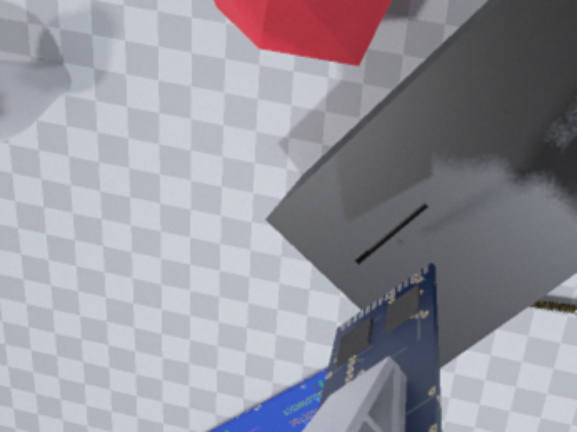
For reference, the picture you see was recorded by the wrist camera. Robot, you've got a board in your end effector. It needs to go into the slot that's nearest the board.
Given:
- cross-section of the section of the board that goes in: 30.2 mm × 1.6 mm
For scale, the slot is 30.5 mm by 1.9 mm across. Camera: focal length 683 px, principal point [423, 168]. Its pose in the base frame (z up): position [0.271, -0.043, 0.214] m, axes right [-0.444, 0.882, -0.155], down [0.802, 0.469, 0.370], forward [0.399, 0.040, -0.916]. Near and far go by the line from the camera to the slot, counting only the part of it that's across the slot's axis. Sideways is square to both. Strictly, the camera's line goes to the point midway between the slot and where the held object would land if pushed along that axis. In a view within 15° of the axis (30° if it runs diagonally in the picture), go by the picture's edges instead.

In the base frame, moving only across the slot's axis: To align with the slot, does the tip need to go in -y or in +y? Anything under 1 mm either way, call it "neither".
-y

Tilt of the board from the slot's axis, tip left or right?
left

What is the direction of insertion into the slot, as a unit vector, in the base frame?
[0.00, 0.00, -1.00]

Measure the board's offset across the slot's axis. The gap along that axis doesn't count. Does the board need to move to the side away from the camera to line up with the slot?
Yes

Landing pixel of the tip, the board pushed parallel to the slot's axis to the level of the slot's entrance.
[409, 234]

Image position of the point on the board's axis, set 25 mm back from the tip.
[379, 351]

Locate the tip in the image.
[385, 297]

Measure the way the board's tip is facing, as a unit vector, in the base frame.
[0.15, -0.10, -0.98]

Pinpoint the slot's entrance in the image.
[390, 234]

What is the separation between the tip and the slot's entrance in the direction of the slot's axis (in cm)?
3.43 cm

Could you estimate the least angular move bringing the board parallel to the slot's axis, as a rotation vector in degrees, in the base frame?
[6, 9, 0]

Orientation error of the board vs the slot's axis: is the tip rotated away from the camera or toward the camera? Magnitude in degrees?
away, 8°

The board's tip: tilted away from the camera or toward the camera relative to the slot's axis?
away

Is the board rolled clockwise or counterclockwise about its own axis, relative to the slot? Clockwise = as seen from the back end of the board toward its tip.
clockwise

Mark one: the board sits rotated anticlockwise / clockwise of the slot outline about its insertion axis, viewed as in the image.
clockwise
